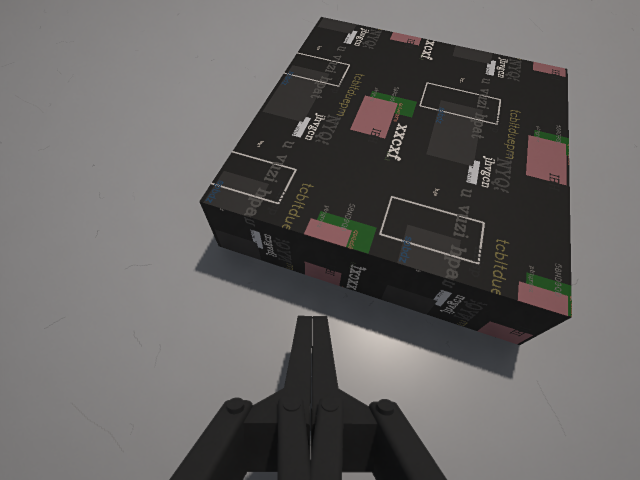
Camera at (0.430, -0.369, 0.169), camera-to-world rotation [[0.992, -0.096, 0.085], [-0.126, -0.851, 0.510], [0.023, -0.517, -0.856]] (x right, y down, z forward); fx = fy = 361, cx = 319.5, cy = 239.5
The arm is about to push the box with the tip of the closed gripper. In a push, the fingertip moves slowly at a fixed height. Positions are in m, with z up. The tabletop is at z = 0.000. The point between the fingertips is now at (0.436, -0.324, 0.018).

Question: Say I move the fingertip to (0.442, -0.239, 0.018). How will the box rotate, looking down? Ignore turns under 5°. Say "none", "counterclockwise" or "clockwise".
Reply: clockwise

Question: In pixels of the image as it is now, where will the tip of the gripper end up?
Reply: (306, 178)

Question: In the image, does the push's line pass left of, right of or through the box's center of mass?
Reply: Left of it
